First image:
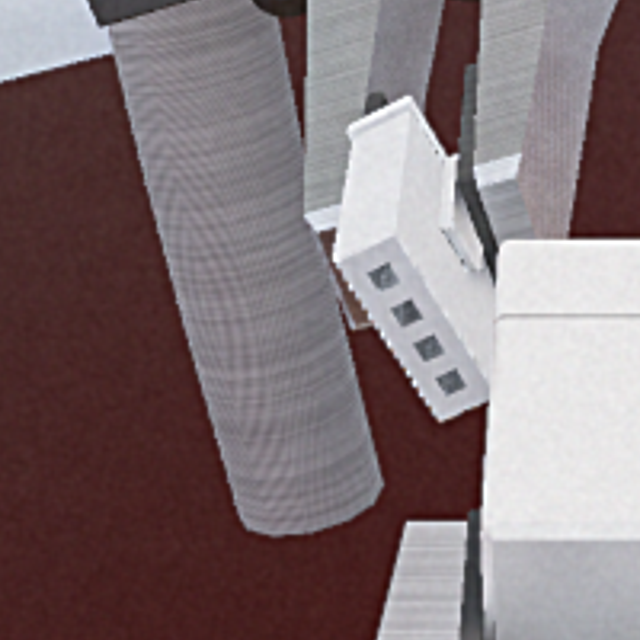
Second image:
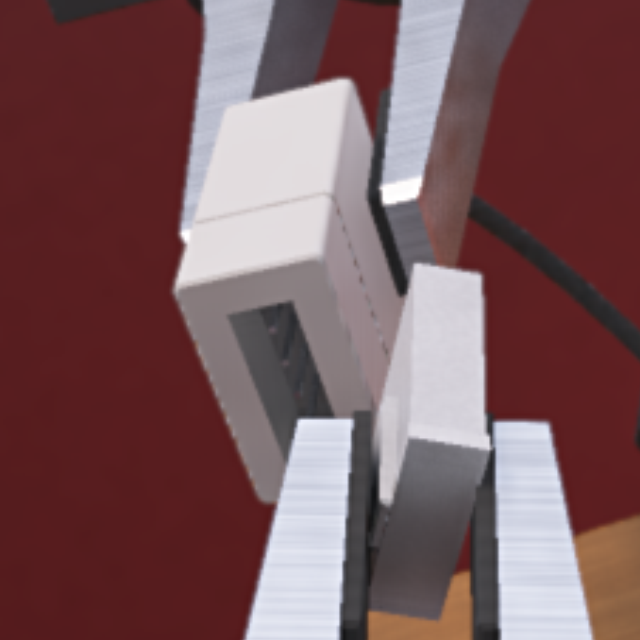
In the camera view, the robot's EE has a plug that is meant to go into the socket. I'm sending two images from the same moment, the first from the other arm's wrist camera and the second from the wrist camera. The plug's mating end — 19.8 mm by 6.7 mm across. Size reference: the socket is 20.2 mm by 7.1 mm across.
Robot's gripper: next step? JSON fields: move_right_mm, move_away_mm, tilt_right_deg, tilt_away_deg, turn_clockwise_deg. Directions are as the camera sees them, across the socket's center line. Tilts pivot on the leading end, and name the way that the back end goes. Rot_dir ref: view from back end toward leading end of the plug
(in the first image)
{"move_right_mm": 16.2, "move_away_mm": 1.8, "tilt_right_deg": 1, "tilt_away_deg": -3, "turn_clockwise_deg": -27}
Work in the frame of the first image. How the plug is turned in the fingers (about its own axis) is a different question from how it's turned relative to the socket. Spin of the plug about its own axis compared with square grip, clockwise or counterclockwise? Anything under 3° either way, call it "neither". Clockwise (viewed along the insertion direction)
Clockwise
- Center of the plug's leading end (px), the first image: (418, 331)
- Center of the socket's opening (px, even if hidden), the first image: (589, 374)
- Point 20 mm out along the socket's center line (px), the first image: (589, 262)
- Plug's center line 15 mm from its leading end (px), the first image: (425, 255)
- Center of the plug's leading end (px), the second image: (427, 347)
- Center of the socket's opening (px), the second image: (289, 387)
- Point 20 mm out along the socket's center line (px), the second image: (269, 503)
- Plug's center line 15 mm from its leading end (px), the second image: (426, 440)
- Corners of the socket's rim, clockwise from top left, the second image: (226, 314), (292, 300), (349, 455), (287, 467)
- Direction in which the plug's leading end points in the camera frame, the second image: [0.02, -0.68, 0.74]
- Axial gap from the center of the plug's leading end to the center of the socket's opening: 2.7 mm
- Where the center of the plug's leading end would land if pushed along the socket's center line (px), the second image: (428, 332)
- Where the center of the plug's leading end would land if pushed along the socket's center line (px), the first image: (416, 347)
